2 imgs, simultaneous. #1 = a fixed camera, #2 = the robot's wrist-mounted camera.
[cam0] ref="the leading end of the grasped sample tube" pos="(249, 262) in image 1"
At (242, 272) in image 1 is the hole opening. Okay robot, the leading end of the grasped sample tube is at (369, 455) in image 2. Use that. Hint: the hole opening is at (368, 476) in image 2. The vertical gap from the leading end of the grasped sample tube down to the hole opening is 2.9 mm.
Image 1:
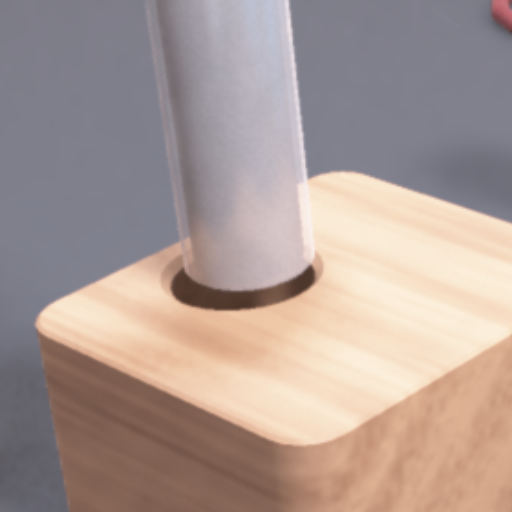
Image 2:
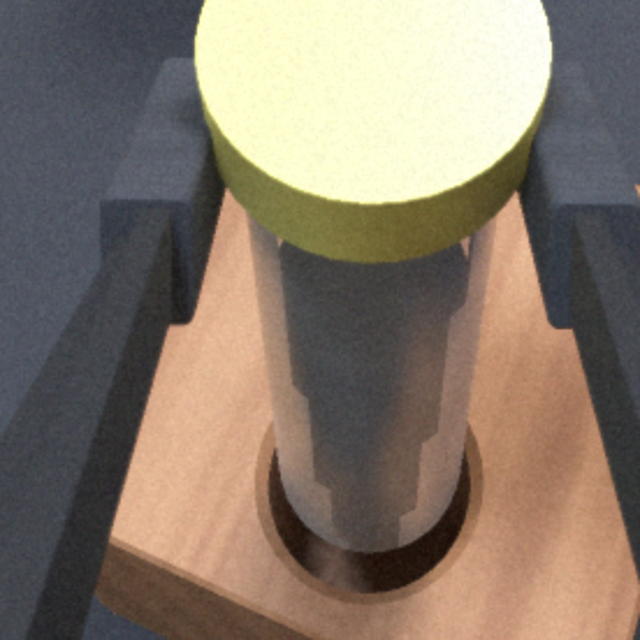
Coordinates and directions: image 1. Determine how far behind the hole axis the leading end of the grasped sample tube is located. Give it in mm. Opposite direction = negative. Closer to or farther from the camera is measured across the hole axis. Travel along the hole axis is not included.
-1.3

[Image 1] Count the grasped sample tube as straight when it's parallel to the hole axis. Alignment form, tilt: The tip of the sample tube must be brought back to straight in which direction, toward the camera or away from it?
The tip must be brought back 2° toward the camera.
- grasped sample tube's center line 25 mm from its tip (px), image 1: (236, 157)
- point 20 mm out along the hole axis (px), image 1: (232, 188)
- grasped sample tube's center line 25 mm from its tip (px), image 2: (370, 395)
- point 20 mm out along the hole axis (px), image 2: (364, 431)
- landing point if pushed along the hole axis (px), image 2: (370, 461)
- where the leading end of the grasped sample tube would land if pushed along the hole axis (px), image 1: (251, 273)

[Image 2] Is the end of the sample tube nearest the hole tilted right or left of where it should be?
left

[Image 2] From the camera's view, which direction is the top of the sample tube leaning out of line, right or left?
Right

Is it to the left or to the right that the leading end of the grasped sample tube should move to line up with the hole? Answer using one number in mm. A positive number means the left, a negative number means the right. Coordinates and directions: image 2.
0.5
